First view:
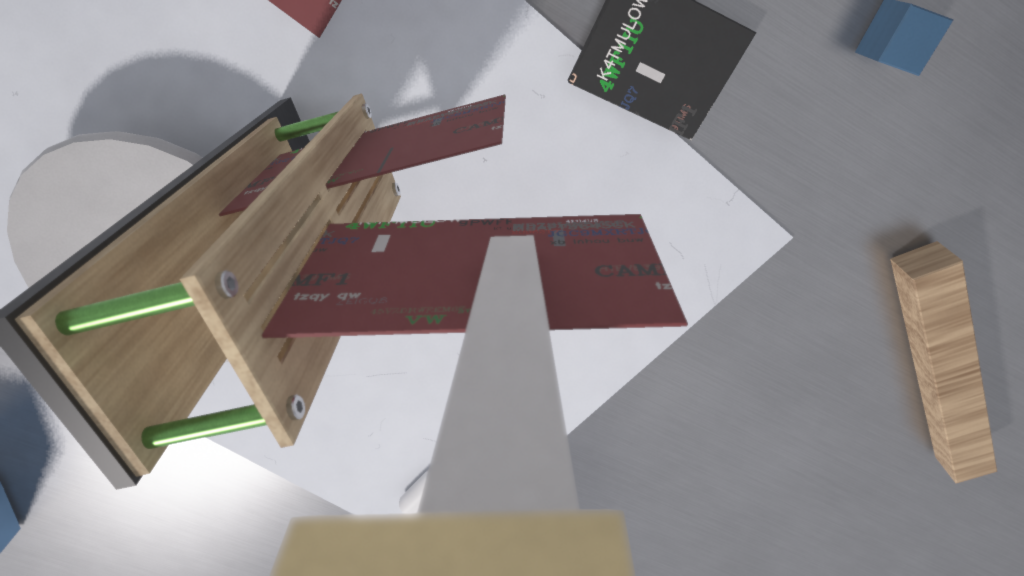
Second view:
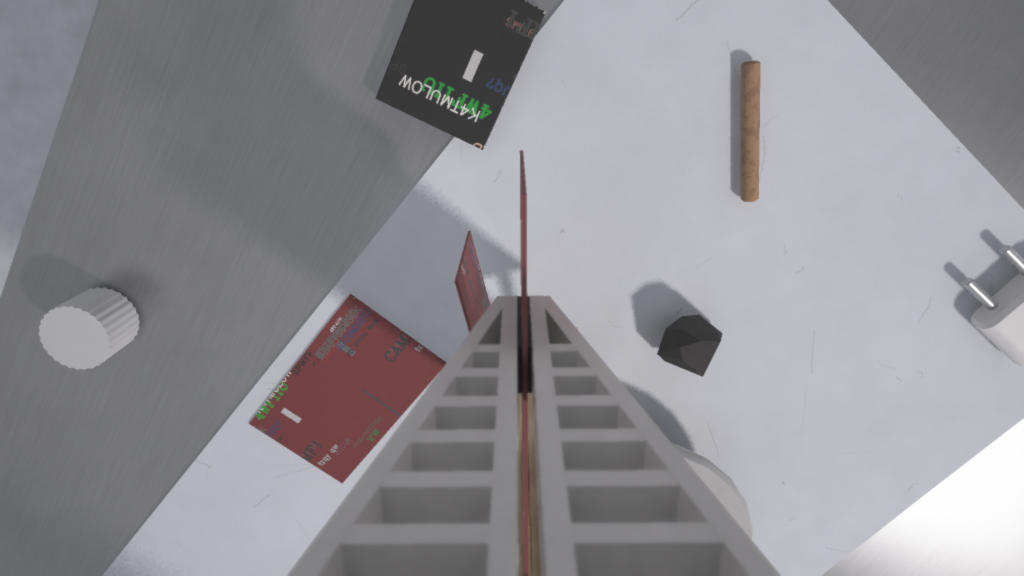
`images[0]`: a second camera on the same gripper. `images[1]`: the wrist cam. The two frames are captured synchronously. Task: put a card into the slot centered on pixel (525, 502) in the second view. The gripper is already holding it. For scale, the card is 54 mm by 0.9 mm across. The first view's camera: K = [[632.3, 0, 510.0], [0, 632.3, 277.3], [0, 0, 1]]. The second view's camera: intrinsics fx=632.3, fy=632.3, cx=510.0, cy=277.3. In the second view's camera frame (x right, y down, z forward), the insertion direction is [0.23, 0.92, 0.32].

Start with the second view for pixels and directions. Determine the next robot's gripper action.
Tilt the card's rear end 12.7° left, pivoting on its tip. Shift the card 0.7 mm right and 3.1 mm away from the camera. Then guide it straight in.
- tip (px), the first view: [300, 272]
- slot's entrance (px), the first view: [303, 267]
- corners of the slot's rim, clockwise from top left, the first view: [330, 219], [332, 224], [266, 331], [263, 325]
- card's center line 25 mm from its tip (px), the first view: [404, 269]
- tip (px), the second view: [524, 509]
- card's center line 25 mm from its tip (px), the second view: [524, 422]
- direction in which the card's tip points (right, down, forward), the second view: [0.01, 0.95, 0.32]
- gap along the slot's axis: 0.4 mm
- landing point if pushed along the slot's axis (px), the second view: [525, 510]
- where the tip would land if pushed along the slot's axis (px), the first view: [299, 272]
